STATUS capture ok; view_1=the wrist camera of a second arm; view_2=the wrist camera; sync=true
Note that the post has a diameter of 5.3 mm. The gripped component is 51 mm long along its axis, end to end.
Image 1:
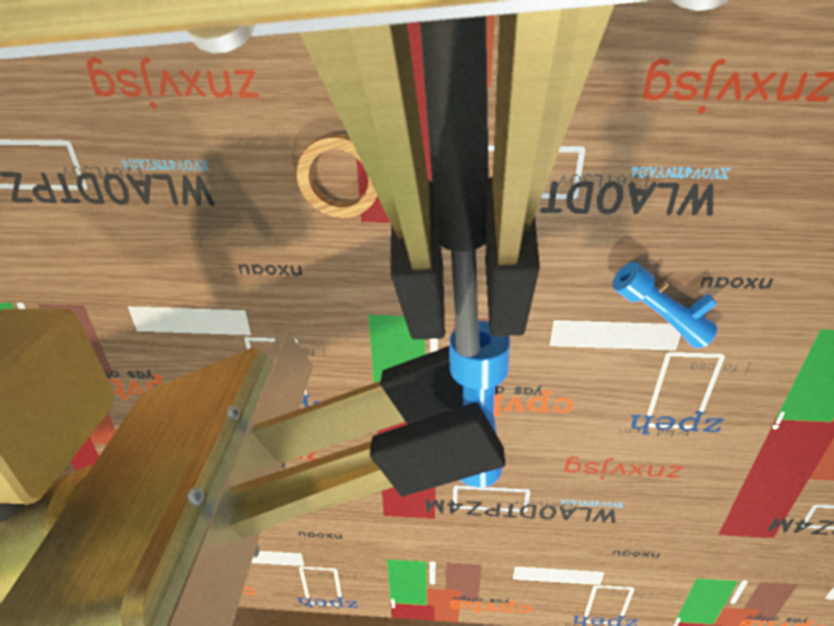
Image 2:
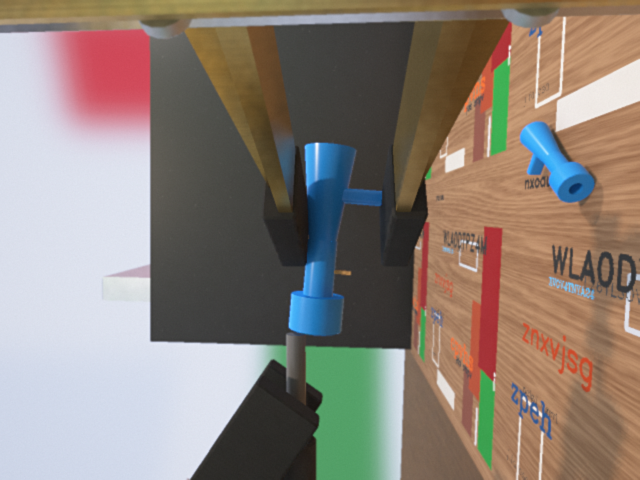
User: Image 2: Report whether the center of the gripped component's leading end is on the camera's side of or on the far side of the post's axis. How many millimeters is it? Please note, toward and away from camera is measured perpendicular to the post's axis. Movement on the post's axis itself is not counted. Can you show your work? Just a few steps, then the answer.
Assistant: Image 2: leading end at x=314, y=329, post at x=296, y=334
Image 1: leading end at x=479, y=339, post at x=468, y=349
Let g be the gap along the axis, d the offset away from image 2's camera, and s the offset to the right in image 2
s ≈ 5.3 mm
In image 2 it looks 1.2 mm out along the axis: 0.98 g + 0.19 d = 1.2
In image 1 it looks 2.9 mm across the axis (right is positive): 1.0 d + 0.09 s = 2.9
Solving: g = 0.8 mm, d = 2.4 mm
Answer: Far side, 2.4 mm

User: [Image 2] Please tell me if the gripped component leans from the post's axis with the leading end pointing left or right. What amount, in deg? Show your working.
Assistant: Leading end at x=314, y=329
50 mm back along its center line: x=330, y=151
If it were straight, that would be at x=314, y=152
The difference has a component of 15.4 px right
At about 3.55 px/mm, that's 15.4 / 3.55 = 4.3 mm
Its rear end leans asin(4.3 / 50) = 5° that way, so its leading end points left
Answer: Left, 5°

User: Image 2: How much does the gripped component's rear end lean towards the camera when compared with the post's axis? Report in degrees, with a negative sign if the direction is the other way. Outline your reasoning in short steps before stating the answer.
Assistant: If it were straight, the gripped component would be seen about 79° from end-on
It's seen about 77° from end-on
Its rear end leans 79 - 77 = 2° towards the camera, so its leading end points away from the camera
Answer: 2

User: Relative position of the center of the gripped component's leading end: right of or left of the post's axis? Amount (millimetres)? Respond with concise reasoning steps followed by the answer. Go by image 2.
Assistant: Leading end at x=314, y=329, post at x=296, y=334
Gap along the axis ≈ 0.8 mm
Pushed straight on, it lands at x=315, y=332
Its miss has a component of 18.9 px right
Scale that way ≈ 3.6 px/mm
Offset = 18.9 / 3.6 = 5.2 mm
Answer: Right, 5.2 mm
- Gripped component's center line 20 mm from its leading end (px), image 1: x=478, y=395
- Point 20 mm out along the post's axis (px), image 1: x=470, y=412
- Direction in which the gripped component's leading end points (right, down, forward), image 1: [-0.06, -0.78, -0.63]
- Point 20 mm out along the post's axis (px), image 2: x=296, y=261
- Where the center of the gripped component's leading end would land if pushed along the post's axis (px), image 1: x=479, y=336

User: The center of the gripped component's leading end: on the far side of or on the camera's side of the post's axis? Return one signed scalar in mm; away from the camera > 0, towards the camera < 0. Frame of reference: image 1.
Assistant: 5.1
